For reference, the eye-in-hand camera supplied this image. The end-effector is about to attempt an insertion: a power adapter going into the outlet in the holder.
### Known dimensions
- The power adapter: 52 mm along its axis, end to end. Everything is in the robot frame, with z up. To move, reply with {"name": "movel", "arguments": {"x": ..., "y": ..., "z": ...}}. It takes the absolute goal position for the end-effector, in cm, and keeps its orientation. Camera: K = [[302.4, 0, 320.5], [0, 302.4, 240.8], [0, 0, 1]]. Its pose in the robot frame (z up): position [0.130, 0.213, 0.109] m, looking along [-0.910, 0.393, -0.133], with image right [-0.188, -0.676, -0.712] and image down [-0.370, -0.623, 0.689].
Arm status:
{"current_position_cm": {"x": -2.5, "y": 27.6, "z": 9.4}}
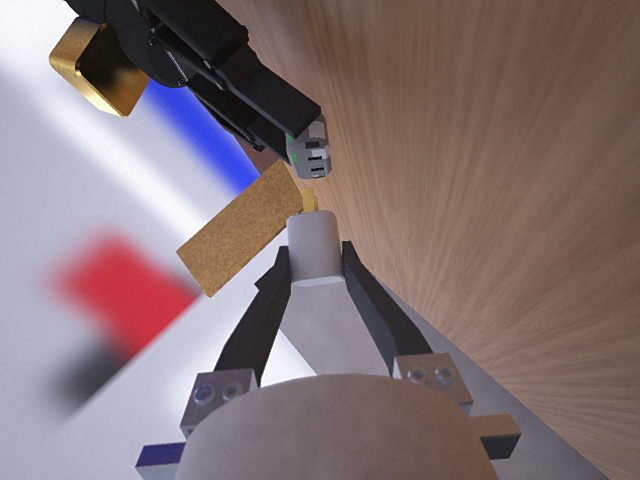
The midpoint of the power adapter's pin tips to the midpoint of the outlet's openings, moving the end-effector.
{"name": "movel", "arguments": {"x": -2.2, "y": 28.6, "z": 7.9}}

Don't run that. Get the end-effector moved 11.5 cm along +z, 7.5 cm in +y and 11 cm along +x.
{"name": "movel", "arguments": {"x": 8.5, "y": 35.1, "z": 20.9}}
